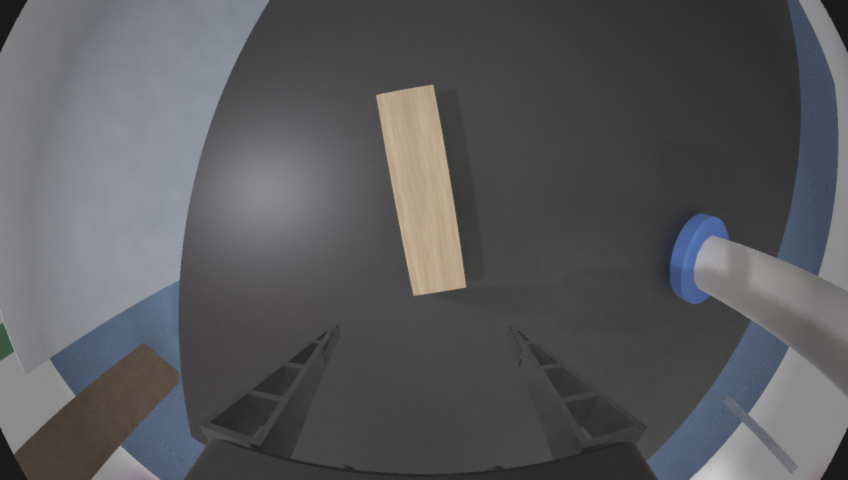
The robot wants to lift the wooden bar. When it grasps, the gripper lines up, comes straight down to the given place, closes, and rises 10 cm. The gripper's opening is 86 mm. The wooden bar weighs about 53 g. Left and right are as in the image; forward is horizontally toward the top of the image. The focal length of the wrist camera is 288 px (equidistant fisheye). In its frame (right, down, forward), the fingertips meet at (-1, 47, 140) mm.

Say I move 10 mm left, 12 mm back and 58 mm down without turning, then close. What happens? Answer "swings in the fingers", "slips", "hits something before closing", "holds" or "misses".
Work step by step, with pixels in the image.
Open fingertips: (350, 302) and (470, 303)
Their height above the table: 11 mm
Way in: clear.
Between the pads: nothing. They close 6 mm to the side of it.
Answer: misses

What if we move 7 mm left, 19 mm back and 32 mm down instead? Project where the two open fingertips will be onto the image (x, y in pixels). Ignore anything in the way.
(345, 329) and (479, 330)

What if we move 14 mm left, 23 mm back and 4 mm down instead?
(324, 359) and (475, 362)

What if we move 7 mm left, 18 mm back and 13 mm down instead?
(338, 343) and (485, 345)

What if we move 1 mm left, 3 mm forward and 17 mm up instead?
(328, 342) and (514, 343)

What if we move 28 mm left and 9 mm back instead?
(294, 340) and (451, 347)

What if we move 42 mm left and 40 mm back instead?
(285, 378) and (424, 390)

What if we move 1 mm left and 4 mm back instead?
(340, 337) and (504, 337)

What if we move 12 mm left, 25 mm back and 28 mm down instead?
(338, 339) and (472, 341)
